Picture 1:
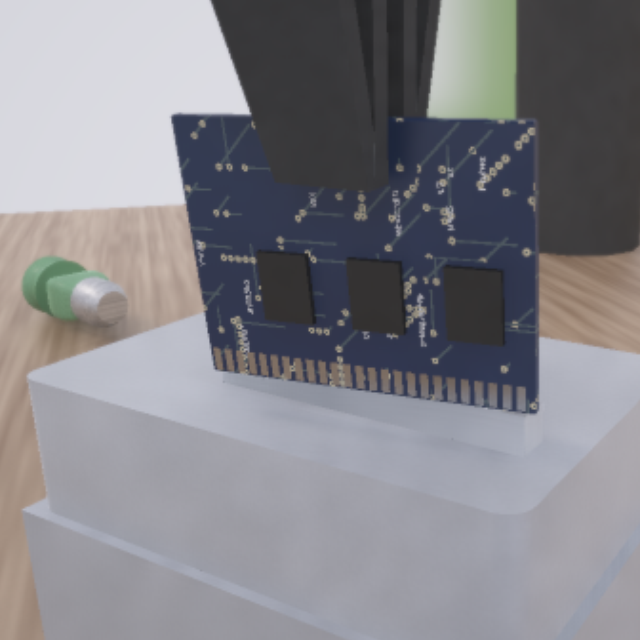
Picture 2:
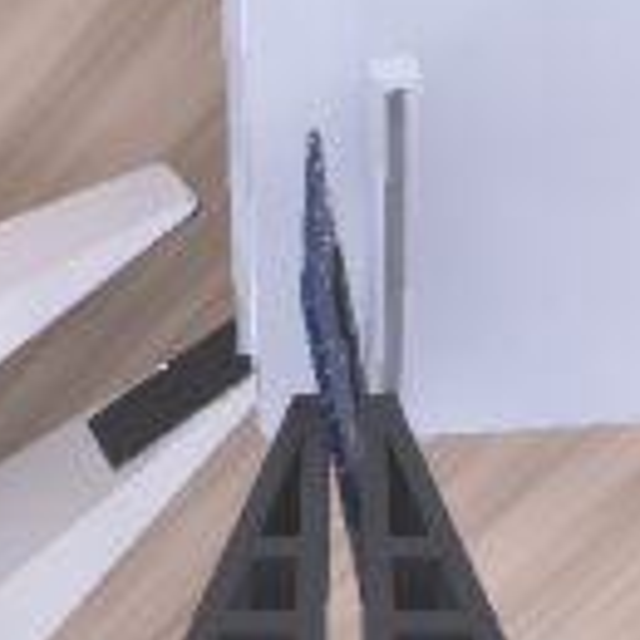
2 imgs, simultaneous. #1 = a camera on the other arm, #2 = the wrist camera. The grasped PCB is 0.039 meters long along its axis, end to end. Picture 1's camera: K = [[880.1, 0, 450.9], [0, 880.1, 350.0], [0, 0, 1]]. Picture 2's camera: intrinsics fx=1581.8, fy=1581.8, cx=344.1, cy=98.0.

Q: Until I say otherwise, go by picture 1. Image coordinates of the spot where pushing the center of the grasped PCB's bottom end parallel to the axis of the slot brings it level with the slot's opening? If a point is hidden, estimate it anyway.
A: (366, 393)

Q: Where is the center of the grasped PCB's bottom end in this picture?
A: (366, 389)

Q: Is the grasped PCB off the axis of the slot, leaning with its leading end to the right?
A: yes

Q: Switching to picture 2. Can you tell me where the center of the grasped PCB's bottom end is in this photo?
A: (344, 294)

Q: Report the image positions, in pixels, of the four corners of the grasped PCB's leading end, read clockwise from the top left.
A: (308, 135), (320, 133), (376, 437), (365, 438)

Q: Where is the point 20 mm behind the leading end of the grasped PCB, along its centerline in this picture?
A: (344, 385)

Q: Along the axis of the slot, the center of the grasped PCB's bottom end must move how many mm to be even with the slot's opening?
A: 0.6 mm

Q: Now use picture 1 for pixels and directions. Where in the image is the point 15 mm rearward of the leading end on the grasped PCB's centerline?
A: (357, 291)

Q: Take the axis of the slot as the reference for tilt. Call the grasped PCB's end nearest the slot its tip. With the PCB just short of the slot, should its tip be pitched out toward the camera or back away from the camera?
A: Out toward the camera

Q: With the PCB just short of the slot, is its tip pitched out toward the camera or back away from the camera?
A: Back away from the camera

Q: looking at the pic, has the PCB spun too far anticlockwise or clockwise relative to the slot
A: anticlockwise

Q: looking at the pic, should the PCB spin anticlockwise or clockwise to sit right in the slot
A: clockwise

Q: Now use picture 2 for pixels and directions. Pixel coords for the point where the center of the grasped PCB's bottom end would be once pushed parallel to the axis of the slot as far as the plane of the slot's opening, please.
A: (343, 291)

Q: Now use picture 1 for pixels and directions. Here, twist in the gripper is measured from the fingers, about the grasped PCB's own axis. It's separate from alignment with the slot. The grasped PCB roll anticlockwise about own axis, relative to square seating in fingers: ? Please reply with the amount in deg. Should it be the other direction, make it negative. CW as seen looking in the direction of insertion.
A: 9

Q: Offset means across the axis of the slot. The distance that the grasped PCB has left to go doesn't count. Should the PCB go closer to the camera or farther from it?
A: Farther

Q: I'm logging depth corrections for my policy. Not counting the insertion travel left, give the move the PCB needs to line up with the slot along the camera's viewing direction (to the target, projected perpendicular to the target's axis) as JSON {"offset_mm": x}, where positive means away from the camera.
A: {"offset_mm": 8.0}

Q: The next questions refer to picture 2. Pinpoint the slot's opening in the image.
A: (393, 262)

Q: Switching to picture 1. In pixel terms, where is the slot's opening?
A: (369, 373)

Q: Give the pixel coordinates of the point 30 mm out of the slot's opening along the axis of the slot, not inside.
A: (363, 175)

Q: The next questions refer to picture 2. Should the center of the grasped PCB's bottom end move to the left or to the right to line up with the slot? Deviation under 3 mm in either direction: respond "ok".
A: right

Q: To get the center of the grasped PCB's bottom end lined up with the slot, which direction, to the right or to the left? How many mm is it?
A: 7.4 mm right
